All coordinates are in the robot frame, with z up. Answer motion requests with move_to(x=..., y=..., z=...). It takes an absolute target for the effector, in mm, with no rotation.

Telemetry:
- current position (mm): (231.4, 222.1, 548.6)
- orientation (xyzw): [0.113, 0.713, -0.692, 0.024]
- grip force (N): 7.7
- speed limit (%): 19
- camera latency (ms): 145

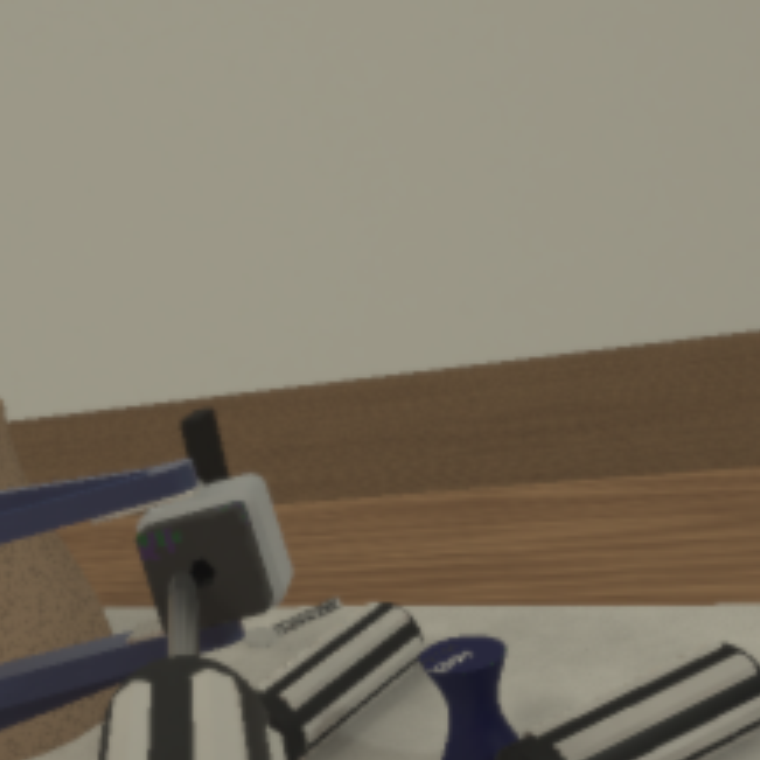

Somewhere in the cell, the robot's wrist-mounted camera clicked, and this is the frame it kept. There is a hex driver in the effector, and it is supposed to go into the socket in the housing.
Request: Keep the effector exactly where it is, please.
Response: move_to(x=231.4, y=222.1, z=548.6)
